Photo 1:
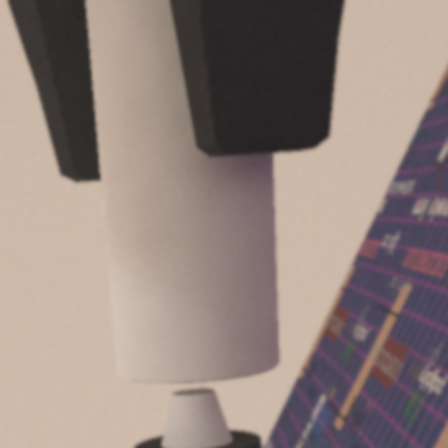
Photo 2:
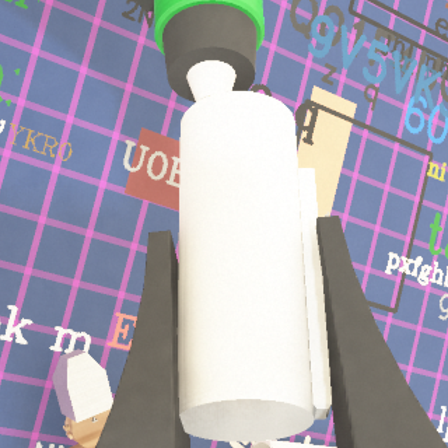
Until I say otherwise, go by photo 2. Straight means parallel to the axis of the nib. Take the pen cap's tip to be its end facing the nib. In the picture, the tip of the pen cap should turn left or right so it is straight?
left
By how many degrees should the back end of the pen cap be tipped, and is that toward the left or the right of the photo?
2°, toward the right.
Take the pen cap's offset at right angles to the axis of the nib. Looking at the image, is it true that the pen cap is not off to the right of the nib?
No
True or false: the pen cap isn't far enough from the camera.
False
